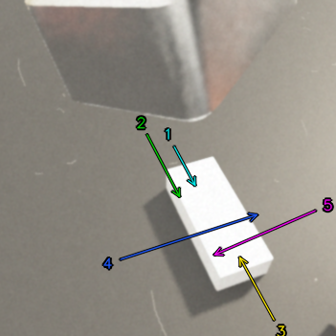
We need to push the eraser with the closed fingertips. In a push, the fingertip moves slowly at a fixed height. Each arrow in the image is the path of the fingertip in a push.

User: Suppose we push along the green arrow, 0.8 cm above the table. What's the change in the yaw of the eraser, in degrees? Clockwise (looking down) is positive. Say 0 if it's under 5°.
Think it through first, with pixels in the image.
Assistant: The push goes from (147, 134) to (179, 196).
In the image, it goes mostly down.
The center of mass is at (214, 219).
The push's line passes left of the center of mass.
Pushing down, left of the center of mass, turns it counterclockwise.
Answer: -11
